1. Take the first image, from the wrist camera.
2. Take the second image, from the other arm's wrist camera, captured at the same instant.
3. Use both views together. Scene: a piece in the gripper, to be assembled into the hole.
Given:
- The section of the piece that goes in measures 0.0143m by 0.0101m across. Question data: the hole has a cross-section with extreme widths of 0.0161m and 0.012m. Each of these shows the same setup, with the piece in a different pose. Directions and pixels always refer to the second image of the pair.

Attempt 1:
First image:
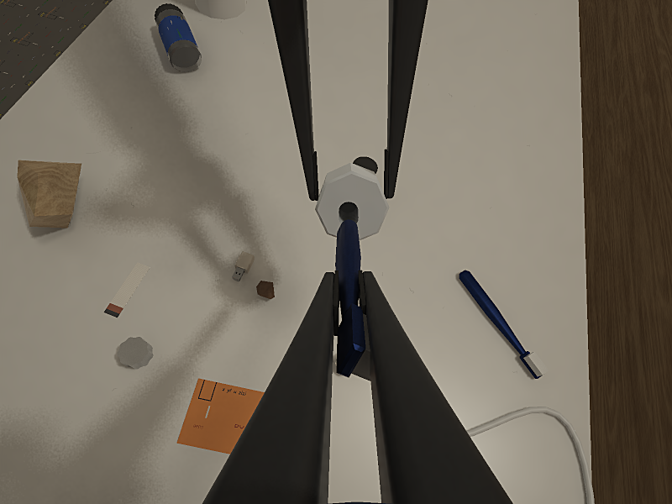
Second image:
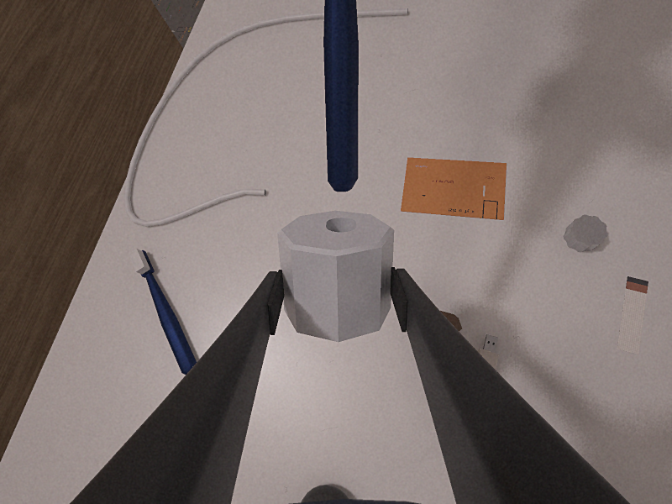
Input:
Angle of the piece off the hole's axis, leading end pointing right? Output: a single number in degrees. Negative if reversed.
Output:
0
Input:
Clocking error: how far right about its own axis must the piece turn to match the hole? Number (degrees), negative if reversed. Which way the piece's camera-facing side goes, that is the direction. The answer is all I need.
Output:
+27
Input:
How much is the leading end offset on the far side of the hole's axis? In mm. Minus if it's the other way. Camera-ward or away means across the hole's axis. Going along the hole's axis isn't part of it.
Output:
+5.3
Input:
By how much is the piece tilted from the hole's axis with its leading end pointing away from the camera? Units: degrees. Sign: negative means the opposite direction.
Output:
0
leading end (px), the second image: [343, 189]

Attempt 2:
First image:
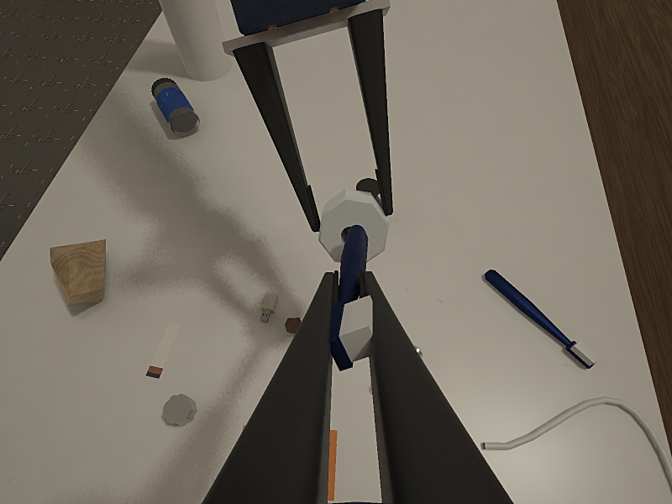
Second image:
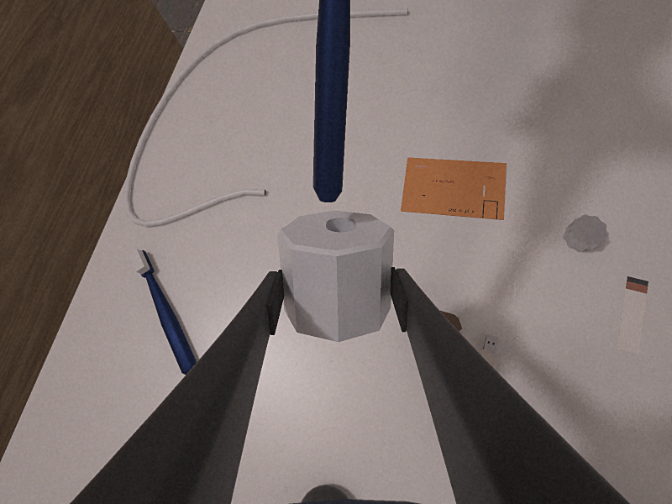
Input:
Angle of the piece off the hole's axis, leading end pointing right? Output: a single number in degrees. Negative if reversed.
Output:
-4
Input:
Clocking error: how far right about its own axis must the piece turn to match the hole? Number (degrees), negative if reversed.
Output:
-10
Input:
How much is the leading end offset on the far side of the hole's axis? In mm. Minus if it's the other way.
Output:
-4.8
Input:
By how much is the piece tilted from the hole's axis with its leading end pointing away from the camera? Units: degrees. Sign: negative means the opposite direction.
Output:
0
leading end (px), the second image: [326, 199]

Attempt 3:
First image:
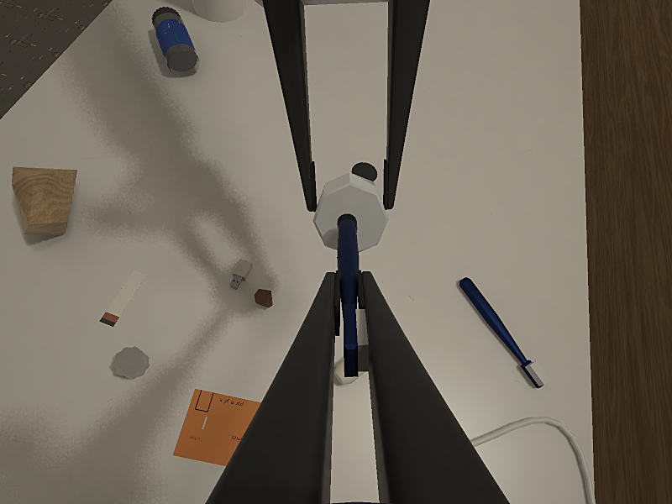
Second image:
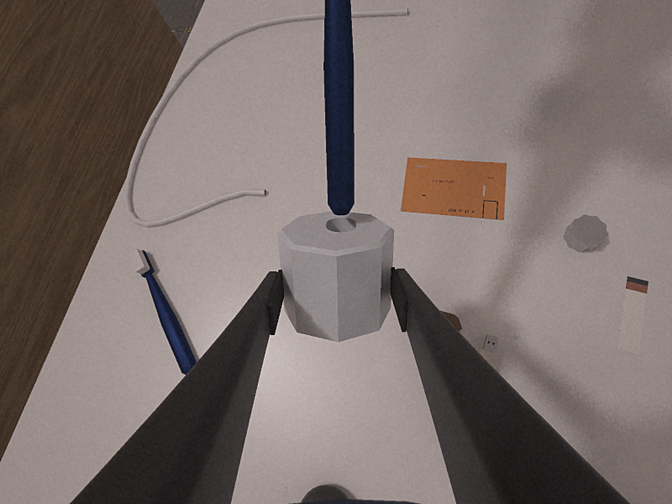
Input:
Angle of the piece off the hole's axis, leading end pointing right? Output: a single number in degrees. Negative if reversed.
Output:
0
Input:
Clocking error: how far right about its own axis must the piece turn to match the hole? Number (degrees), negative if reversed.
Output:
0
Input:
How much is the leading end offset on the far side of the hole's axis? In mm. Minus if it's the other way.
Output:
0.0
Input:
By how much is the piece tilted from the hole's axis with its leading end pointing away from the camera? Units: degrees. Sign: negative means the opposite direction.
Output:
0
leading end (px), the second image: [341, 211]

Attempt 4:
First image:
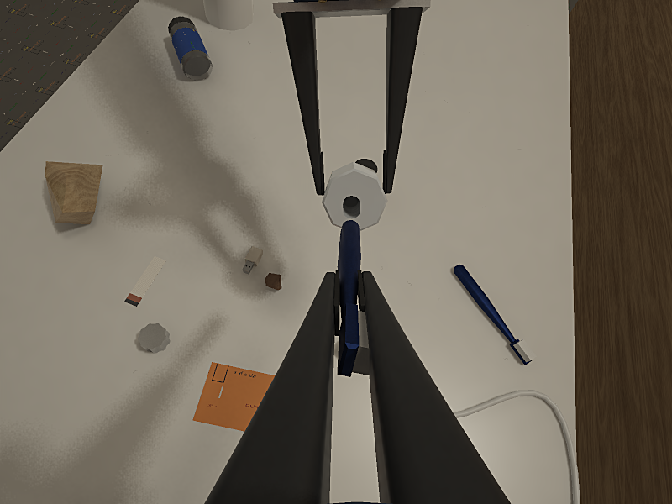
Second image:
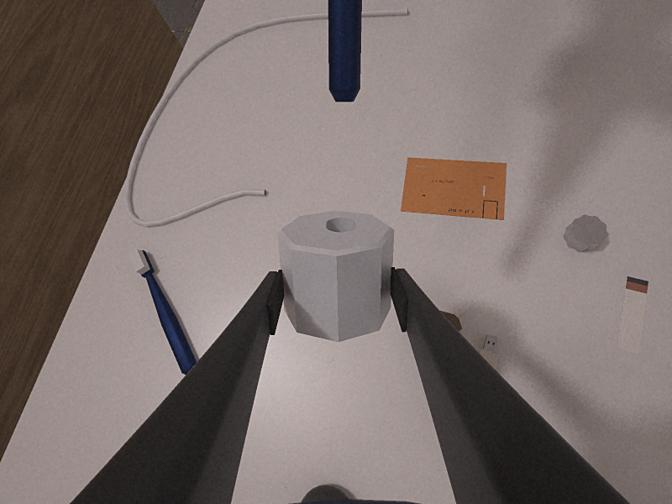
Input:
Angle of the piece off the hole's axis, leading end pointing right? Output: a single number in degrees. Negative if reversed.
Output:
-1
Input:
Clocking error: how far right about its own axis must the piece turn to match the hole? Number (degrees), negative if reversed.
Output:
+14
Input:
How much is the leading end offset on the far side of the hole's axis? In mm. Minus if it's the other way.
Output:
+2.9
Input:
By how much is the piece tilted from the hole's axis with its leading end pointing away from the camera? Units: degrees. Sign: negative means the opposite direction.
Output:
0
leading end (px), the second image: [344, 101]
